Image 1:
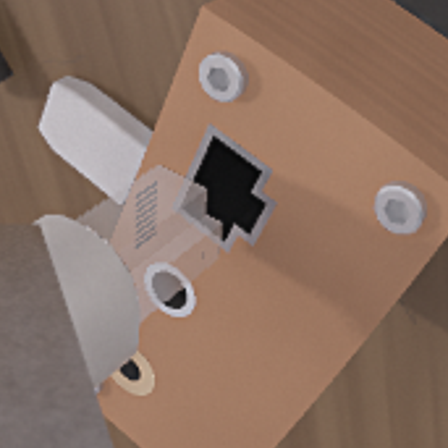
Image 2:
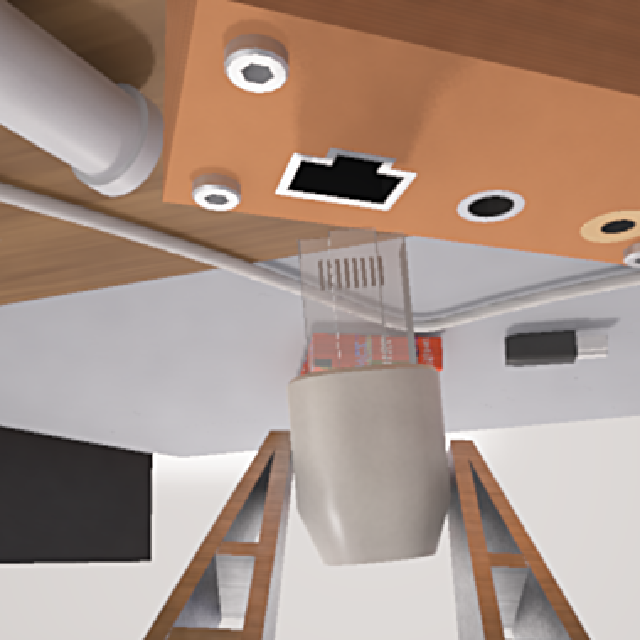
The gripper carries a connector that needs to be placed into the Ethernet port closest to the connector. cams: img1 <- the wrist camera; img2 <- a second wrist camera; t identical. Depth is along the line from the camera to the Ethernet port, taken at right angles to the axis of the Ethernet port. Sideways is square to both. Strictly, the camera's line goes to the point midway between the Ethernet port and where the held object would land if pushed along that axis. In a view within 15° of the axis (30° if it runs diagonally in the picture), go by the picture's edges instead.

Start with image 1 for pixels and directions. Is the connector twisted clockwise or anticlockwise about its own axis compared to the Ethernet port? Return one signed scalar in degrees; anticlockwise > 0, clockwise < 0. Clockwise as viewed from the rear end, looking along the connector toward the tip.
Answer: +17
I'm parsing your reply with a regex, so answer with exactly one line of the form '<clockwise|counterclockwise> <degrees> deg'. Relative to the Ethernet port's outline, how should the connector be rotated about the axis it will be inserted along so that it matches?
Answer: clockwise 17 deg
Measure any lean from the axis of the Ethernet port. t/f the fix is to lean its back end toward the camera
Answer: true
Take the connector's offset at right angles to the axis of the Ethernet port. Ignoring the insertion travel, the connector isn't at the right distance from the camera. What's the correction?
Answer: Bring it closer to the camera.
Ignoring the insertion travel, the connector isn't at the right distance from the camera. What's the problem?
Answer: It's too far from the camera.
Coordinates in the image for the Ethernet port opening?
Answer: (219, 190)
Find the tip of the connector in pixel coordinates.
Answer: (182, 218)
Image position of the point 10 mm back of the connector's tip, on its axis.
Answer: (121, 263)
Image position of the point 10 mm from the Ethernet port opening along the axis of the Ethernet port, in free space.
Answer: (171, 228)
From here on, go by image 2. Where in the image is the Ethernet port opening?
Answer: (344, 183)
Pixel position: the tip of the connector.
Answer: (350, 244)
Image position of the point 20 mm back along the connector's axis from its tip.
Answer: (366, 421)
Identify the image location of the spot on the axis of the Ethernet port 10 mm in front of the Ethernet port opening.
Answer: (346, 267)
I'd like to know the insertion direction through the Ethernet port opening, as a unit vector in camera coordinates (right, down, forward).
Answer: [-0.02, -0.99, 0.14]
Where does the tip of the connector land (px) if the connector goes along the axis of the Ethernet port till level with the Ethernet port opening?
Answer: (349, 185)
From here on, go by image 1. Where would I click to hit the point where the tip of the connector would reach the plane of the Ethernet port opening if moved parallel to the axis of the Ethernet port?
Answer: (215, 192)
